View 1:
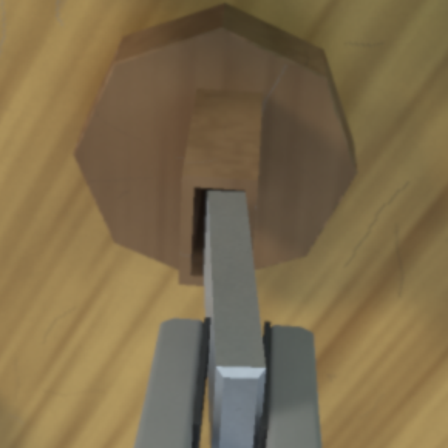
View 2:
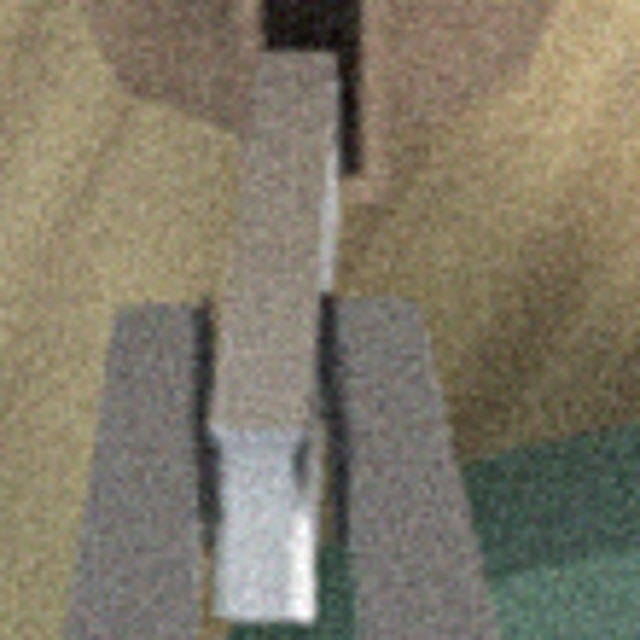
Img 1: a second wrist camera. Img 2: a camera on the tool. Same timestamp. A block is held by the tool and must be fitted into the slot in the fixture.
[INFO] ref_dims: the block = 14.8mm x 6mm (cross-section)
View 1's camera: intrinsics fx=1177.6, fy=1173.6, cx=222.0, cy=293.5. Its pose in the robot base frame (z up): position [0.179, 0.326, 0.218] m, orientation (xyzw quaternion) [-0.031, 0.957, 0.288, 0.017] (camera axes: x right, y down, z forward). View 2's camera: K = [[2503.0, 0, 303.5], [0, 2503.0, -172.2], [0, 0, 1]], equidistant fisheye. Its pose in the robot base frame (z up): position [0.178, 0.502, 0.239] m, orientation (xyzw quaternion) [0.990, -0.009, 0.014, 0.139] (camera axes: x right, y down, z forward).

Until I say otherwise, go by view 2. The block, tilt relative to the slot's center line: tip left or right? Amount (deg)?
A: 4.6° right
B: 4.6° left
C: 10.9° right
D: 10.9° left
A

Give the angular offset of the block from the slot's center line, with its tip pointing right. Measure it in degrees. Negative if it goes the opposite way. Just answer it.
+4.6

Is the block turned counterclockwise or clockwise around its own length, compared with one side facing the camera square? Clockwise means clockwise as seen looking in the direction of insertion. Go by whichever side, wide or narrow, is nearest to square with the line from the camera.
counterclockwise

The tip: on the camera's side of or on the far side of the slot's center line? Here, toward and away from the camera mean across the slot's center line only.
far side

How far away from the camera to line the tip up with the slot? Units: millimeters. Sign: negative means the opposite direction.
-2.6

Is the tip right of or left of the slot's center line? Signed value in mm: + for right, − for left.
-1.4

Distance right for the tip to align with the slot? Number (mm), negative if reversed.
+1.4
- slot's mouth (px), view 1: (216, 234)
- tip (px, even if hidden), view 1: (224, 231)
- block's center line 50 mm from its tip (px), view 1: (236, 403)
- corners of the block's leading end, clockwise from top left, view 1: (213, 193), (239, 194), (234, 266), (209, 266)
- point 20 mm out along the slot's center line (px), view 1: (209, 300)
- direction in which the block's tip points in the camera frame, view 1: [-0.03, -0.48, 0.88]
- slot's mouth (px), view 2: (312, 83)
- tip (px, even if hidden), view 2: (299, 130)
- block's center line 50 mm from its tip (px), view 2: (263, 496)
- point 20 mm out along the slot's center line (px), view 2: (321, 183)
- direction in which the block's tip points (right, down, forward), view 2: [0.04, -0.36, 0.93]
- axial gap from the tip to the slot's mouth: 3.4 mm
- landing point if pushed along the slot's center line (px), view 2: (297, 114)
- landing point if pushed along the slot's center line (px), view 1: (225, 220)
